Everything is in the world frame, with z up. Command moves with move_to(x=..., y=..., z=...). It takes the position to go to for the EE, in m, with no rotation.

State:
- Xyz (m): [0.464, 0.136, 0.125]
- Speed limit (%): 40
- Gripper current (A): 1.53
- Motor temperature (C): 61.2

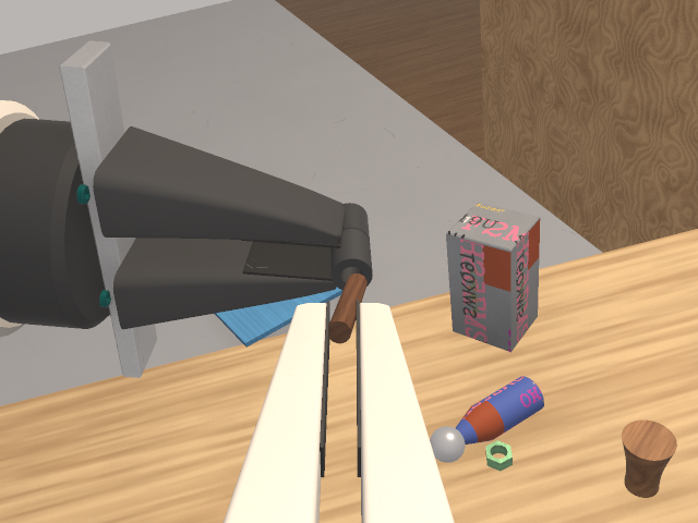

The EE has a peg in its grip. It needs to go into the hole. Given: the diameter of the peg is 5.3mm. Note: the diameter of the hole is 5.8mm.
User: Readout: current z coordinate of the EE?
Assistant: 0.125
